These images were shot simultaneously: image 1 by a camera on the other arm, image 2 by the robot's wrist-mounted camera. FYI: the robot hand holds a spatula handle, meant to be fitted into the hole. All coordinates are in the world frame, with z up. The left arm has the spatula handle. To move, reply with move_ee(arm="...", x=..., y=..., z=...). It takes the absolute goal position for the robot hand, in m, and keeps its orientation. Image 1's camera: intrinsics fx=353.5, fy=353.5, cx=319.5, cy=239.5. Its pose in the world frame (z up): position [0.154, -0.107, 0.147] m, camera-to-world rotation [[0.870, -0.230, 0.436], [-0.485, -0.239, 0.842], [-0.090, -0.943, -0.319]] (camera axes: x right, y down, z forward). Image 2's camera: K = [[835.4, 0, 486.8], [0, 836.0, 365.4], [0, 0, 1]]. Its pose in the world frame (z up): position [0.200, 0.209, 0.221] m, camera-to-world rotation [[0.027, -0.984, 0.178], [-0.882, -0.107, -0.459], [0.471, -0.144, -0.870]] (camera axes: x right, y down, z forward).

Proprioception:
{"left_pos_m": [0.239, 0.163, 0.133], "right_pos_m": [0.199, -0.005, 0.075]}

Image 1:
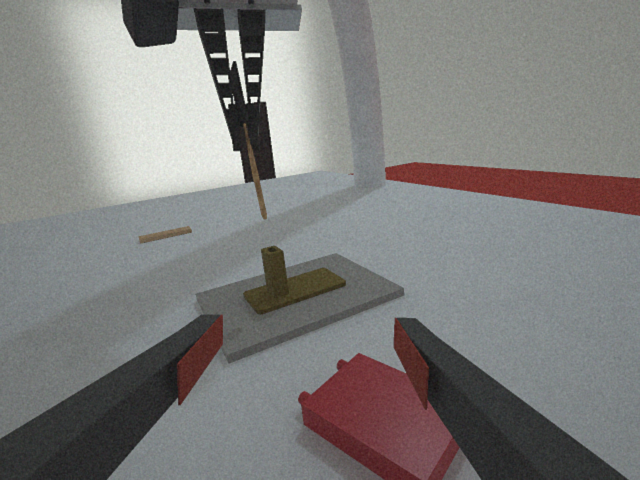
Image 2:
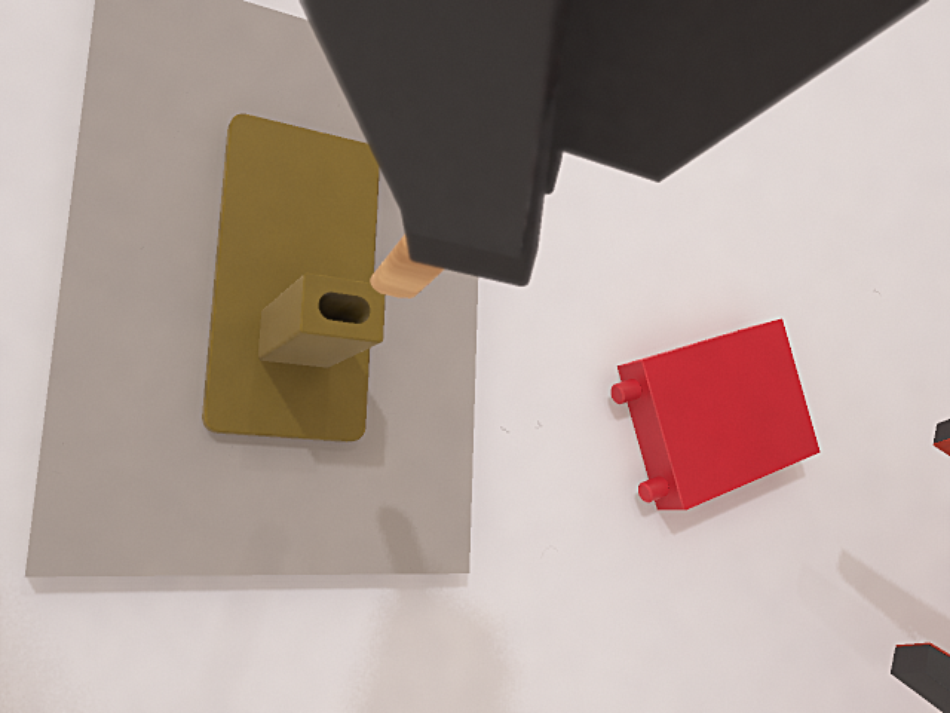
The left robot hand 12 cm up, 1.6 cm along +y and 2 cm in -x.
move_ee(arm="left", x=0.219, y=0.179, z=0.253)
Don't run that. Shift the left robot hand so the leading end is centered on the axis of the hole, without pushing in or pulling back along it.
move_ee(arm="left", x=0.241, y=0.163, z=0.133)
